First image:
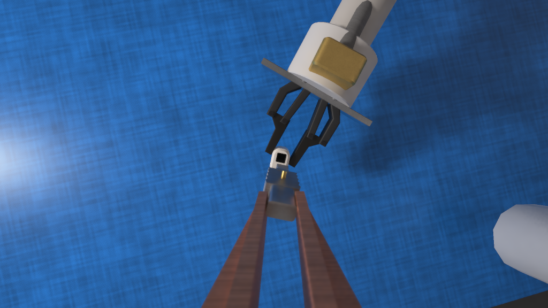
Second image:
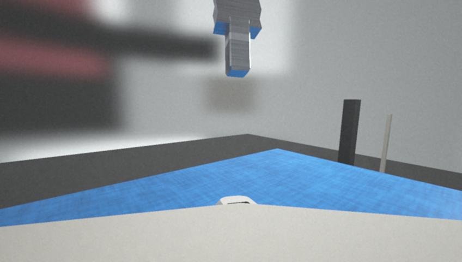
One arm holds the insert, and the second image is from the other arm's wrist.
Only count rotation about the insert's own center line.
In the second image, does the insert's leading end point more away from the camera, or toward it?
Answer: Toward
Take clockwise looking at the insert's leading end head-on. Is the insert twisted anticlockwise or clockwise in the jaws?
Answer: Anticlockwise
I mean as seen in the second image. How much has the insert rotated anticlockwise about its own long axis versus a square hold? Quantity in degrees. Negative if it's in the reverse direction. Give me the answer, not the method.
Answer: 12
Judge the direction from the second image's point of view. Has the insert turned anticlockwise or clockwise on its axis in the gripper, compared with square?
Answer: Anticlockwise
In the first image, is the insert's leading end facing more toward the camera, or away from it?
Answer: Away
